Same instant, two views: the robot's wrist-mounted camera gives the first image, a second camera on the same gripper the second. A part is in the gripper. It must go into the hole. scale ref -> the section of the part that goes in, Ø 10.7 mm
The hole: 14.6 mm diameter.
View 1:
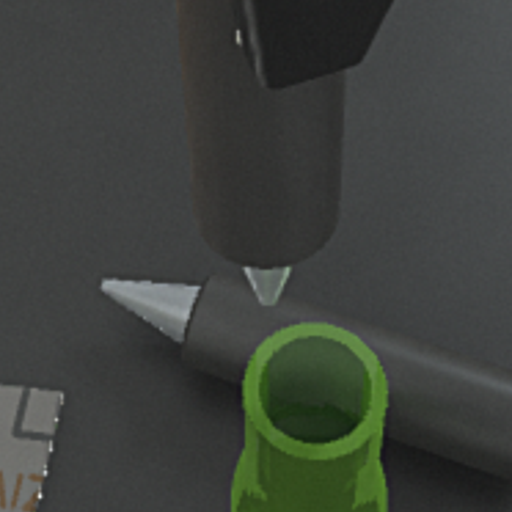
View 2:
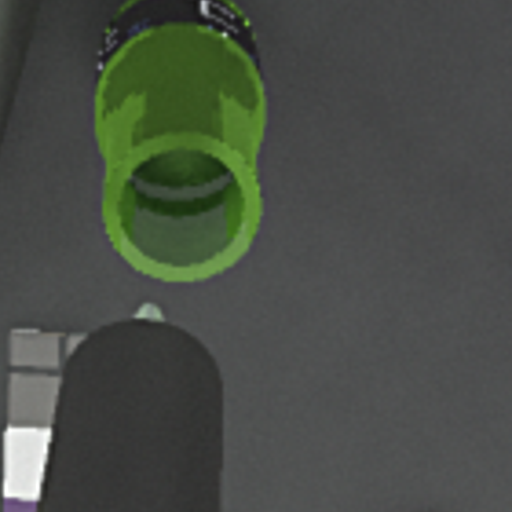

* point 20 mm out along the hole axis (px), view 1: [320, 309]
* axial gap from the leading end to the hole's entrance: 15.6 mm
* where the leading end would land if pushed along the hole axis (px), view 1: [267, 359]
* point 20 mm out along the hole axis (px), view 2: [183, 275]

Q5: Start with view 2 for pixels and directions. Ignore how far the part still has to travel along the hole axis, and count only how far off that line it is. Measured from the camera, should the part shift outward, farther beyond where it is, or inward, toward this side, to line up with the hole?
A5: Inward

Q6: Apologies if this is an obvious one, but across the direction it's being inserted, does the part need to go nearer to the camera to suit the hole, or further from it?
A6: nearer
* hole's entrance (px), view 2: [181, 208]
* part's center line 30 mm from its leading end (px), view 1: [265, 146]

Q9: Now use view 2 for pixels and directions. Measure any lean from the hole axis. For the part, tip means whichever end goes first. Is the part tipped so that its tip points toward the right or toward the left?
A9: Its tip points toward the right.

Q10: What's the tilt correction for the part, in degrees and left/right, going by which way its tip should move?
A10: 2.1° left
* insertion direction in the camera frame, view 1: [0.01, 0.72, 0.70]
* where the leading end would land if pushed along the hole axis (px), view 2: [150, 258]
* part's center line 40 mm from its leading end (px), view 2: [130, 497]
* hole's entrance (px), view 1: [315, 388]
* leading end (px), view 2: [149, 312]
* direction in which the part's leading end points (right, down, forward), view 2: [0.10, -0.50, 0.86]
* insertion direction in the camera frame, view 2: [0.06, -0.49, 0.87]
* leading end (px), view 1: [268, 298]
